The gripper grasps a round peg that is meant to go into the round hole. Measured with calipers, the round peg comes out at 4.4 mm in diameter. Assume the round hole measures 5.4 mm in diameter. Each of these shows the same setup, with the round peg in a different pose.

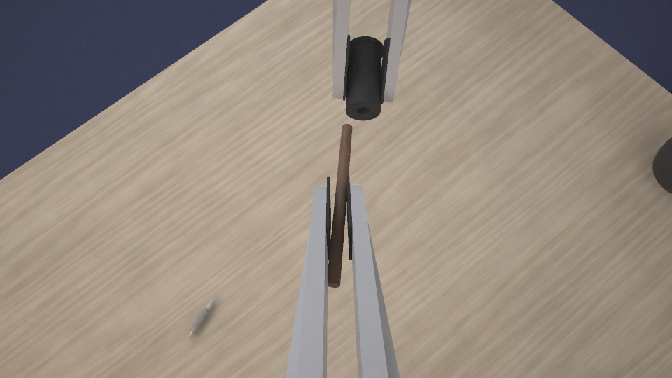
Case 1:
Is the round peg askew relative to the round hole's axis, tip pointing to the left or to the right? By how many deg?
Right, 2 deg
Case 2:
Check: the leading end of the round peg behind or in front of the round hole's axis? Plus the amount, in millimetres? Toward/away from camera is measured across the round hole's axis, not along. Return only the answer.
Behind, 0.5 mm
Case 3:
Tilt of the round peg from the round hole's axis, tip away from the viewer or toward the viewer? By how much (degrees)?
Away, 12 deg

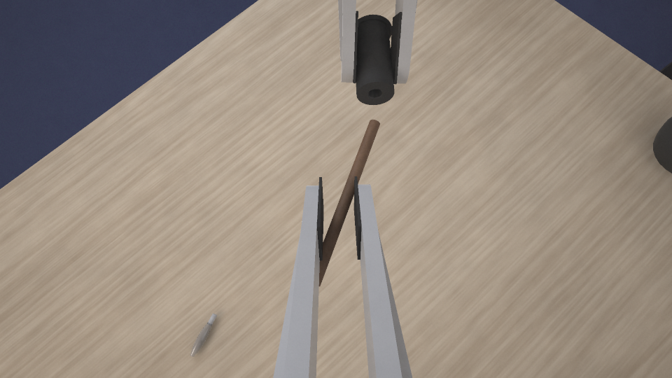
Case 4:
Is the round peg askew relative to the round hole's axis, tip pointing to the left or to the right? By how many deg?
Right, 21 deg
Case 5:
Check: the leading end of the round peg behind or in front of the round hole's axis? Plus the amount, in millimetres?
Behind, 6.4 mm

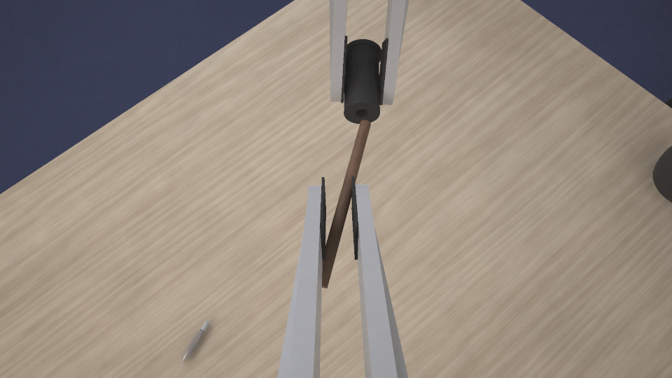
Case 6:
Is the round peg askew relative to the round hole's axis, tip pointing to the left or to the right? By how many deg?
Right, 13 deg
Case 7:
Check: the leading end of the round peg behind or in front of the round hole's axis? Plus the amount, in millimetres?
Behind, 0.2 mm
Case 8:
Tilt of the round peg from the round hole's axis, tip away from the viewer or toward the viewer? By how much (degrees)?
Away, 2 deg

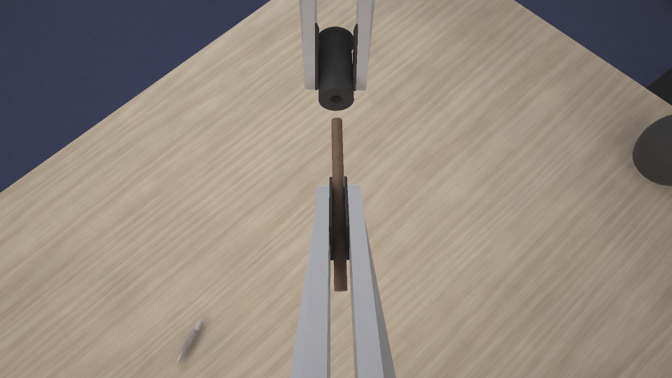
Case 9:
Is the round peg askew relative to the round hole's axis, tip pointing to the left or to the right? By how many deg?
0 deg
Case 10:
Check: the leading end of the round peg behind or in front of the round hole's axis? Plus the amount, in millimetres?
0.0 mm
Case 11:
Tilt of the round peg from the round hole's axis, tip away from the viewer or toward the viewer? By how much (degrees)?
0 deg

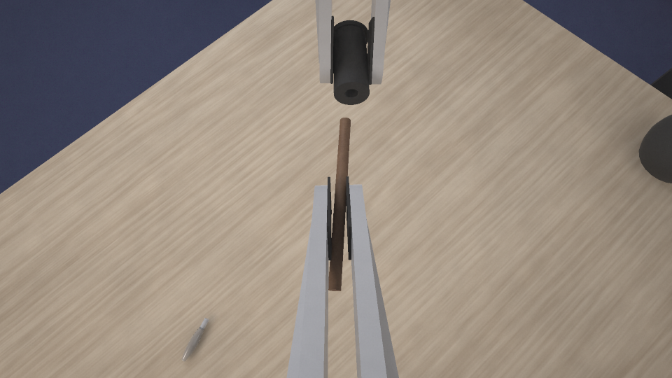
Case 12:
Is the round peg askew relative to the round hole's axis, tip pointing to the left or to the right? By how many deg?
Right, 5 deg
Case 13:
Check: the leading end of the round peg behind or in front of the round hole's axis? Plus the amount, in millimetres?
Behind, 1.6 mm

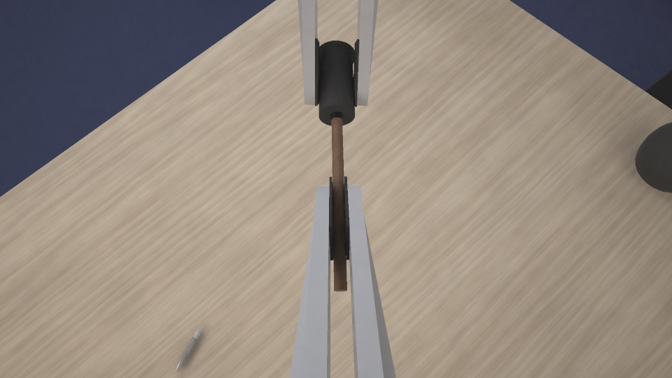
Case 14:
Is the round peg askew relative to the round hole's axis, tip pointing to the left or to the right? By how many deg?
0 deg
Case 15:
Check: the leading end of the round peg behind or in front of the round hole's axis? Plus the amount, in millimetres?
0.0 mm
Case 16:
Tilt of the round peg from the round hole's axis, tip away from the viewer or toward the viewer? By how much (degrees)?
0 deg

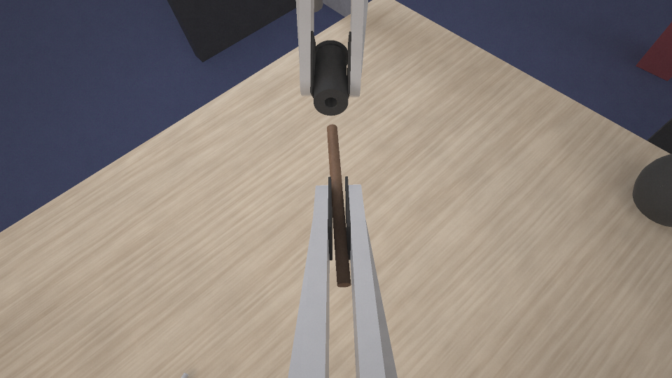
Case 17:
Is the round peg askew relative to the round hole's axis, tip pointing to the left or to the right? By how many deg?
Left, 3 deg
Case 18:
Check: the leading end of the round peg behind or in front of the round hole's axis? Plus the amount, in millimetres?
Behind, 3.8 mm
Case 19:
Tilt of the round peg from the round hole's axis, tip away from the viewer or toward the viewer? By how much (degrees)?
Toward, 1 deg

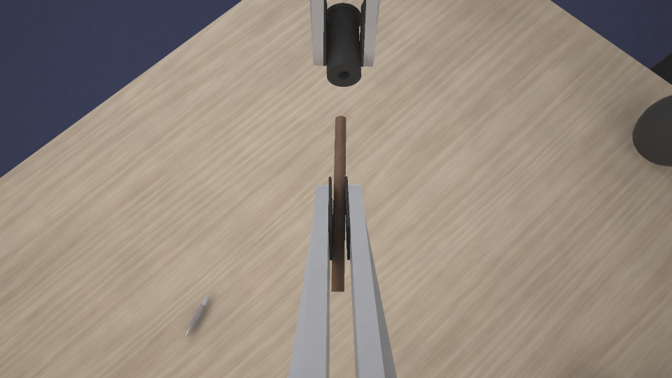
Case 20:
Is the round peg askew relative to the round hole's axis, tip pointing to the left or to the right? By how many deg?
Right, 2 deg
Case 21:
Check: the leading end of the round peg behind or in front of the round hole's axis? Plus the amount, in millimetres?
In front, 1.6 mm
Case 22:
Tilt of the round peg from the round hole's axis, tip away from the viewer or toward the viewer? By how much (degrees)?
0 deg
